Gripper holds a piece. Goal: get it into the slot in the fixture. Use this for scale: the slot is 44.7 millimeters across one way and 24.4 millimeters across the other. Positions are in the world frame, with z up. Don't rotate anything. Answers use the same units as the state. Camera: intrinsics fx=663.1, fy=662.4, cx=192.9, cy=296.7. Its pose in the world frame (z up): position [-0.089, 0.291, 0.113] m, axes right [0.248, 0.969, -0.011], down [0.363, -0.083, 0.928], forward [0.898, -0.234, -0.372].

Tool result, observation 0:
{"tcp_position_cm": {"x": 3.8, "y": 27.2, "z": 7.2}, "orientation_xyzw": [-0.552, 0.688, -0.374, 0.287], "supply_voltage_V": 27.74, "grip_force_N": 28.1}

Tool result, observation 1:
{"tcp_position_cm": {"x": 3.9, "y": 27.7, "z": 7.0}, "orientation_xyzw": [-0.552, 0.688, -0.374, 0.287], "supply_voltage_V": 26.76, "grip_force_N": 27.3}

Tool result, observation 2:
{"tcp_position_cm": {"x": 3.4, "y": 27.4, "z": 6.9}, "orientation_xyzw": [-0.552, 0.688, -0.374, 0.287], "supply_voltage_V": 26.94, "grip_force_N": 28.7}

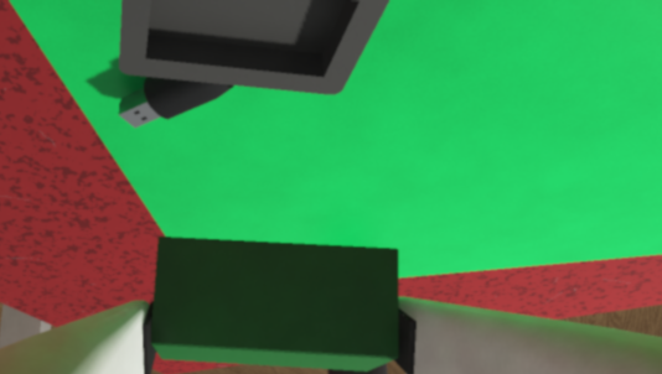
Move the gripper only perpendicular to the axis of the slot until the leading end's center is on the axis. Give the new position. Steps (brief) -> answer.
Now at {"x": 3.4, "y": 27.4, "z": 6.9}
Move by {"x": -0.2, "y": -0.4, "z": 0.0}
x: 3.4 - 0.2 = 3.2
y: 27.4 - 0.4 = 27.0
z: 6.9 + 0.0 = 6.9
Answer: {"x": 3.2, "y": 27.0, "z": 6.9}
